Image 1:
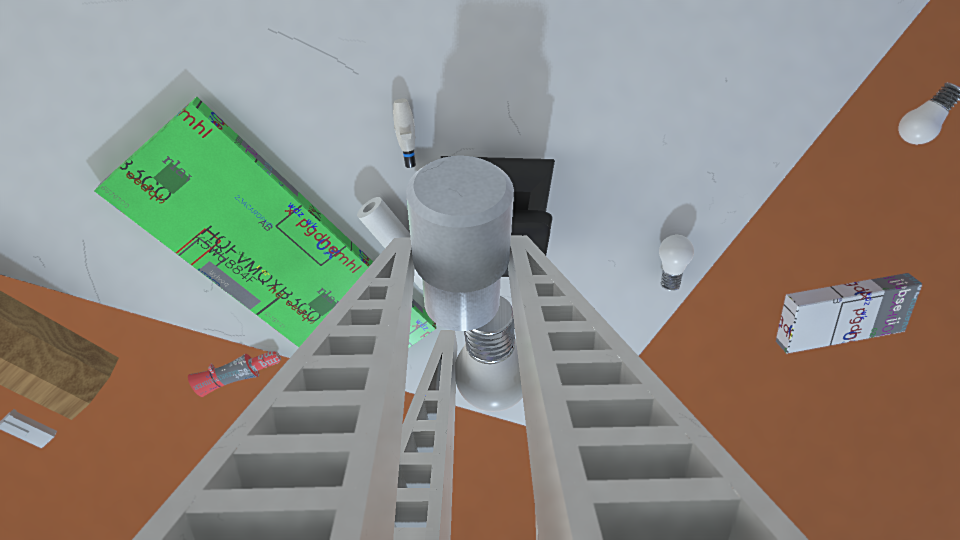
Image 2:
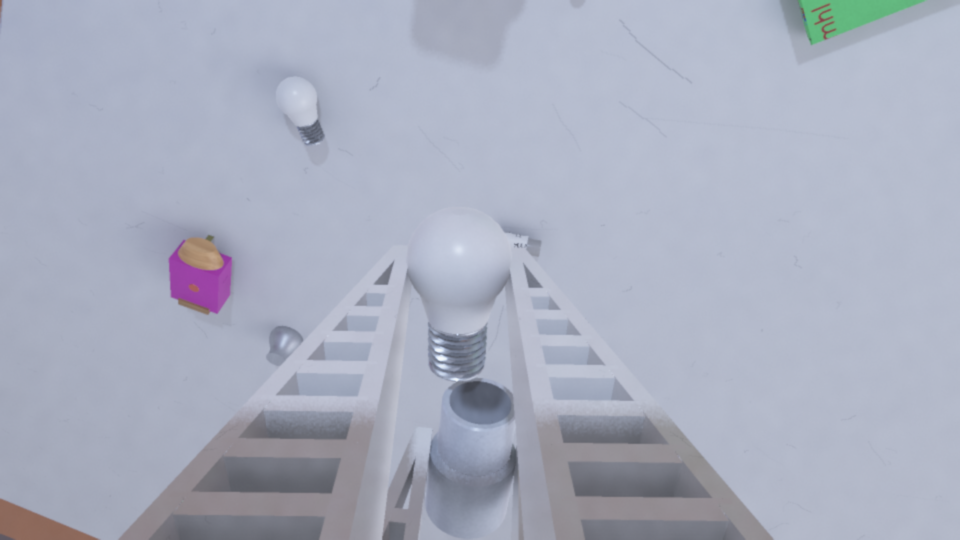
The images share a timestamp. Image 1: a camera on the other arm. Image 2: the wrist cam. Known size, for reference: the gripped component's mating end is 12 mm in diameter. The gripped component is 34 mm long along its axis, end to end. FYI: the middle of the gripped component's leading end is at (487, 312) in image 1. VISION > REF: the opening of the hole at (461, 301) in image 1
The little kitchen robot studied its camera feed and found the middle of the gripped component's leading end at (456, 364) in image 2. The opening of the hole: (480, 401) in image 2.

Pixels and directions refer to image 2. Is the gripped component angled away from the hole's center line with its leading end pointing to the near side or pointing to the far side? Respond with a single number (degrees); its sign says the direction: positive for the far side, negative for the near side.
0
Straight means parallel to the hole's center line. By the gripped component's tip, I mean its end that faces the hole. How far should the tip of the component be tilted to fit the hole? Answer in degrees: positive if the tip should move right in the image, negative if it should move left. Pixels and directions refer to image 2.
-4°
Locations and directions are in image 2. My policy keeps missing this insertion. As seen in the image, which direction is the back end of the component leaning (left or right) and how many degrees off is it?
Left, 4 degrees
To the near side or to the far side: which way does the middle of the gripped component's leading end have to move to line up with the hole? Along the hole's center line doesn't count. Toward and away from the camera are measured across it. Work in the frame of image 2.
Near side
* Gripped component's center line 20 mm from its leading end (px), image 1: (492, 361)
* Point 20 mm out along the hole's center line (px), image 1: (462, 355)
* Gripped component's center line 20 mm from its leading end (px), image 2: (458, 281)
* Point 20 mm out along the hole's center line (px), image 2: (491, 323)
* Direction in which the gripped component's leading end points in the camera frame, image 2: [-0.03, 0.87, 0.49]
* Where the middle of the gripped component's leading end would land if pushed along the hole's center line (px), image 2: (453, 390)
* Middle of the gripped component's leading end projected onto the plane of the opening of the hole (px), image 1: (488, 292)
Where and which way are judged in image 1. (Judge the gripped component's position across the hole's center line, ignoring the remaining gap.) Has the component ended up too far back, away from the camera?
Yes
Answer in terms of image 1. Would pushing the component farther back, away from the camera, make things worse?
Yes
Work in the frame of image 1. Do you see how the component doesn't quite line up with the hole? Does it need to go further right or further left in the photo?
It needs to go further left.
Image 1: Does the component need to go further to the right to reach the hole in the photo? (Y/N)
N
